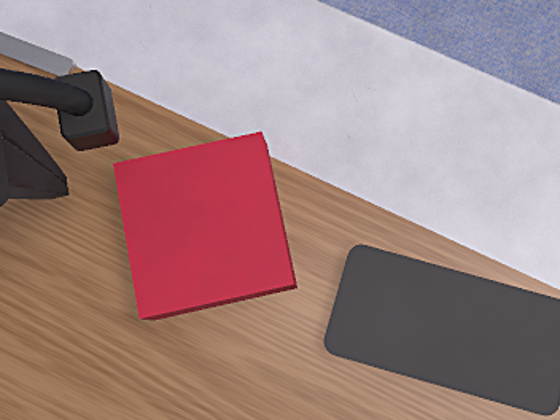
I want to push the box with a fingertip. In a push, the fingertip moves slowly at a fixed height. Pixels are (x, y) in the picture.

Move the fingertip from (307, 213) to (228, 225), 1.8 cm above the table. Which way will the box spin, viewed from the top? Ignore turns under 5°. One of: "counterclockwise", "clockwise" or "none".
none
